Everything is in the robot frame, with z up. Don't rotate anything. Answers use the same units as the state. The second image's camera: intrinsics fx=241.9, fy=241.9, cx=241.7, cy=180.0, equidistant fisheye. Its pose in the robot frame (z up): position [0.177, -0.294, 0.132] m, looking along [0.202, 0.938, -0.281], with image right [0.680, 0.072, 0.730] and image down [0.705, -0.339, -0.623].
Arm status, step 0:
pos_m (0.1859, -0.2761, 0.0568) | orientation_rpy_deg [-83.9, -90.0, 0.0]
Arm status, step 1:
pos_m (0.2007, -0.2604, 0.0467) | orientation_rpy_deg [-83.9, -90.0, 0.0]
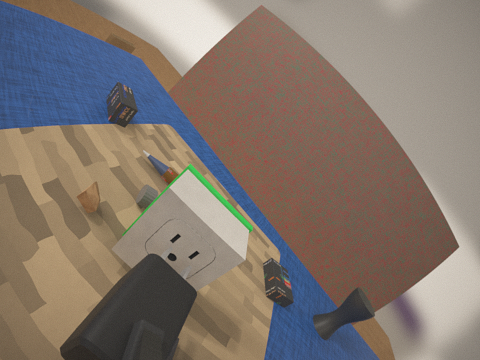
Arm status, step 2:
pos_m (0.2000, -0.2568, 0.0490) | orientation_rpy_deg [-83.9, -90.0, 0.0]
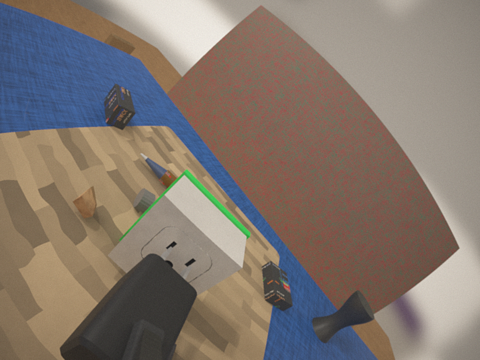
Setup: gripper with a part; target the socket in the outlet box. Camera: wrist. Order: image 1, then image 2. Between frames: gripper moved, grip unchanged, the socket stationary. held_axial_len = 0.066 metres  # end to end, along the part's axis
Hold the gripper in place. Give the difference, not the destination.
(0.0000, 0.0000, 0.0000)
